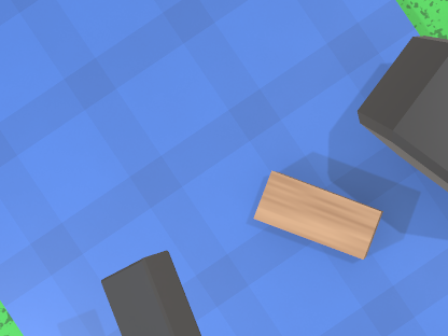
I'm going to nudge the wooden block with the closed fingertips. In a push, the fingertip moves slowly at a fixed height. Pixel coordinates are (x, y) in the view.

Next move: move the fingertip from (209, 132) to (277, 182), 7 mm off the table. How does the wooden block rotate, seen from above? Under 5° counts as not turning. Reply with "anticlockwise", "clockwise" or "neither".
neither
